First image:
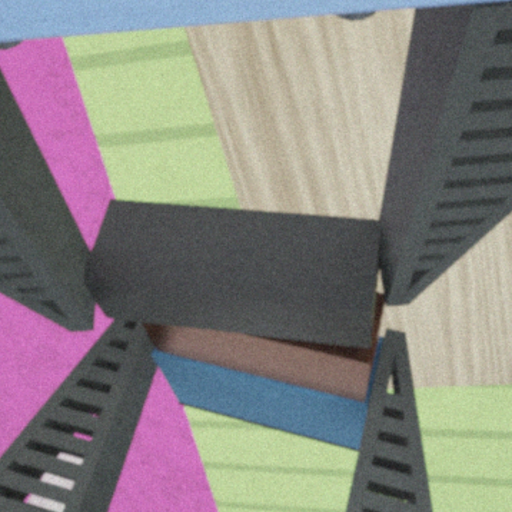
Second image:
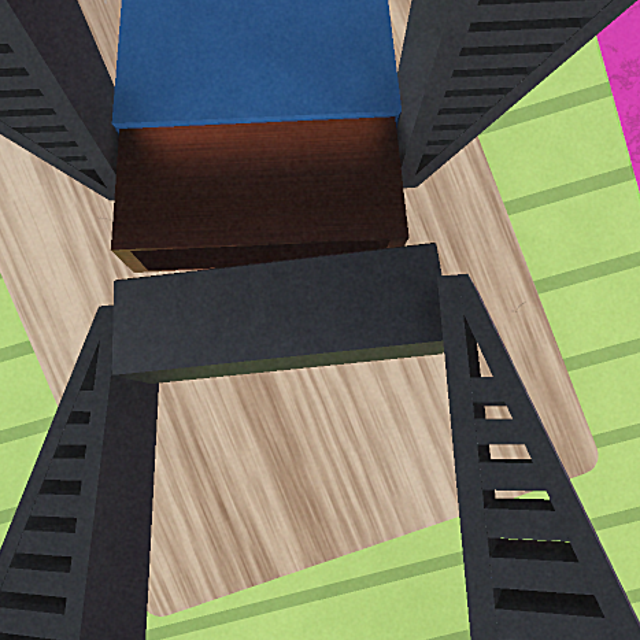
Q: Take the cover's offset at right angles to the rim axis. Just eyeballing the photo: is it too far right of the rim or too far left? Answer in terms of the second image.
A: It's too far right.
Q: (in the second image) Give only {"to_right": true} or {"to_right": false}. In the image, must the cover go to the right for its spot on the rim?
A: {"to_right": false}
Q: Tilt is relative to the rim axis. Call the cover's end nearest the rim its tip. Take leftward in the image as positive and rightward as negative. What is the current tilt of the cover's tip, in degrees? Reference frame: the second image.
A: 3°
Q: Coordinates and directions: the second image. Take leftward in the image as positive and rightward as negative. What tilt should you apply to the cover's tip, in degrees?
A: -3°
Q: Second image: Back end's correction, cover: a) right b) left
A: b
